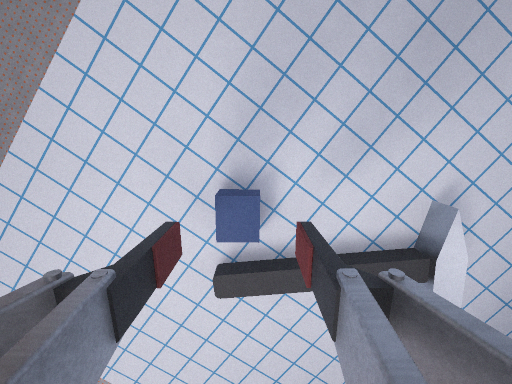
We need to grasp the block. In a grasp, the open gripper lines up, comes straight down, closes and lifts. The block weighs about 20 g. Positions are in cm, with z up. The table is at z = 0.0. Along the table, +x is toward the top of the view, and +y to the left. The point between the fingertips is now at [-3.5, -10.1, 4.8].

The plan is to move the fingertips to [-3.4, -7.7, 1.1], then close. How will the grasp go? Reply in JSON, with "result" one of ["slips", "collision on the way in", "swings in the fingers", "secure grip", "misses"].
{"result": "collision on the way in"}

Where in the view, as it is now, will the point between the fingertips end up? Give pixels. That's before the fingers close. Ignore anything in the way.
[210, 215]
